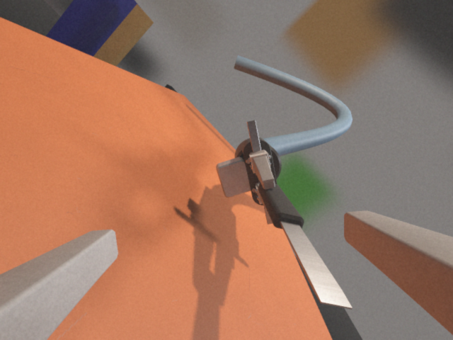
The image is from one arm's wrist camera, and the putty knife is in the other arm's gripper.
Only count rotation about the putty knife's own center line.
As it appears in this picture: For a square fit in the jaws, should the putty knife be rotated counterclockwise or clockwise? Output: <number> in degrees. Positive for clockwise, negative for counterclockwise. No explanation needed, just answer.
-26

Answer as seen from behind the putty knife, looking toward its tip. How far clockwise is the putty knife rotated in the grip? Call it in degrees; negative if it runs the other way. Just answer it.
-26
